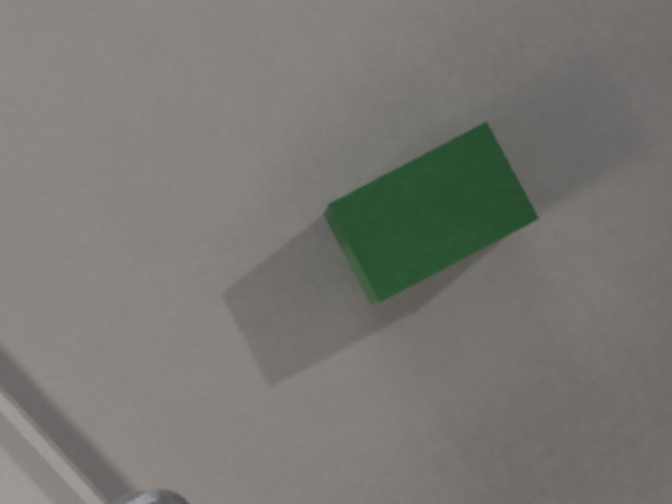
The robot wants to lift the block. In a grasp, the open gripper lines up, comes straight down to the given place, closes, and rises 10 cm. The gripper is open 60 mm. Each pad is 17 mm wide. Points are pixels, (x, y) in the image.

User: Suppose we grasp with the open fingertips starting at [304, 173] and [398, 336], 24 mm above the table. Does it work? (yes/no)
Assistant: yes
